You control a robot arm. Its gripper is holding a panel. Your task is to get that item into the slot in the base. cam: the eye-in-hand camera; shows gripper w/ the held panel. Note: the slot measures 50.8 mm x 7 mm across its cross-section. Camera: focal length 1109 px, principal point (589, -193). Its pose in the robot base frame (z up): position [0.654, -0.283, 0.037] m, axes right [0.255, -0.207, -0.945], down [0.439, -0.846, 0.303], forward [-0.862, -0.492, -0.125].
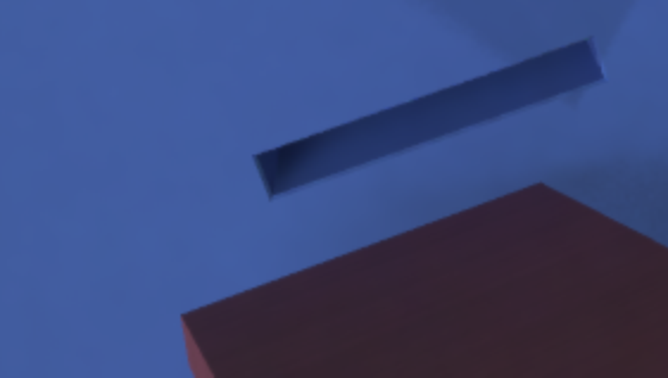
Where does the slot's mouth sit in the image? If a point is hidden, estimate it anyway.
(434, 117)
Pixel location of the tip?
(379, 265)
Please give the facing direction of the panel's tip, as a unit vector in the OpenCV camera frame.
[-0.50, 0.05, 0.86]
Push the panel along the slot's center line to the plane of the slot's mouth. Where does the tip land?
(377, 199)
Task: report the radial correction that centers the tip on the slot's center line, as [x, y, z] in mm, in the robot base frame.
[-2.4, 9.2, -11.7]
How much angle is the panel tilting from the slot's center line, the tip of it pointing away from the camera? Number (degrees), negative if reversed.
14
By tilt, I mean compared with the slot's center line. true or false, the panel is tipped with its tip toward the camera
false
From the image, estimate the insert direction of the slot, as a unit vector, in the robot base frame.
[-0.97, -0.25, 0.00]
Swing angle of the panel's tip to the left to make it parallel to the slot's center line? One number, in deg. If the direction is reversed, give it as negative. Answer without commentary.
-20
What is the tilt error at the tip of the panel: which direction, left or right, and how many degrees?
Left, 20°
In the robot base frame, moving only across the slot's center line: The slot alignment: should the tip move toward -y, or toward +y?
+y
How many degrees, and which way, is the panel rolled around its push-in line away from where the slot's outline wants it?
11° clockwise.
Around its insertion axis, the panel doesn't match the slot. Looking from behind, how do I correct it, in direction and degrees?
Counter-clockwise by 11°
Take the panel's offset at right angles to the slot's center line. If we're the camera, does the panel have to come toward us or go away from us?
toward us
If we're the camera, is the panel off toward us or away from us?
away from us
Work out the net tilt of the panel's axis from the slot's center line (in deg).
24°
